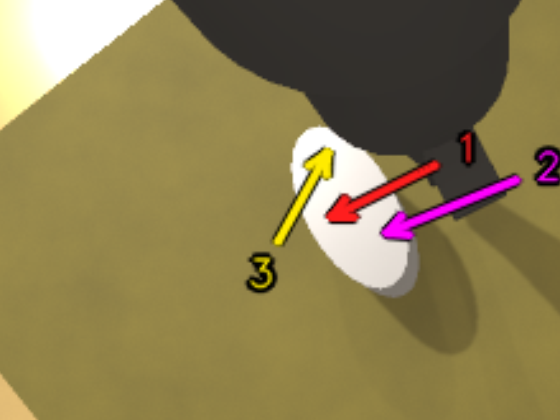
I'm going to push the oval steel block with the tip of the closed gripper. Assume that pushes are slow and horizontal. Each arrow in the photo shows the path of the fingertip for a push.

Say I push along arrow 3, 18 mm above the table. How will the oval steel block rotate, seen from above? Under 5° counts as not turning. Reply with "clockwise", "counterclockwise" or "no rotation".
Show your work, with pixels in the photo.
The push goes from (278, 241) to (327, 152).
In the photo, it goes mostly up.
The center of mass is at (358, 216).
The push's line passes left of the center of mass.
Pushing up, left of the center of mass, turns it clockwise.
Answer: clockwise
